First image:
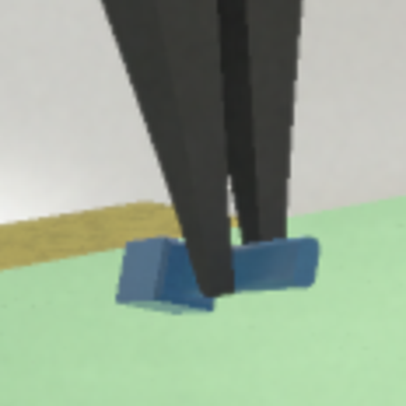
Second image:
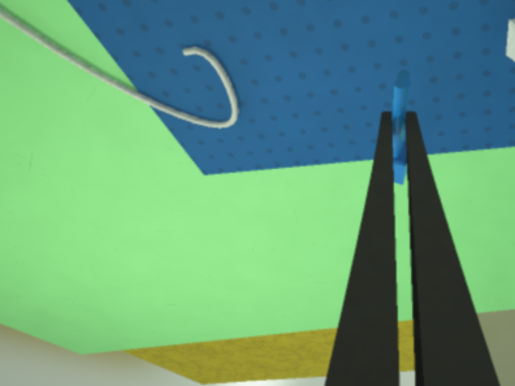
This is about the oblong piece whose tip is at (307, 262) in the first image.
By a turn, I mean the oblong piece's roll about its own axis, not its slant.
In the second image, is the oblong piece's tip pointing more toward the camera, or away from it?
Toward

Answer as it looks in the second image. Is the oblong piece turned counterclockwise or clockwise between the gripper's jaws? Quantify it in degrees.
Clockwise, 19°

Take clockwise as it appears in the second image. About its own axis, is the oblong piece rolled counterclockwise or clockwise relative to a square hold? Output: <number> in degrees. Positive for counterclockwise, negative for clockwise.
-19

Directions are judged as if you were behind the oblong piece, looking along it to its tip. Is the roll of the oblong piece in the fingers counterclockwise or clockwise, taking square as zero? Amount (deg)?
Counterclockwise, 19°
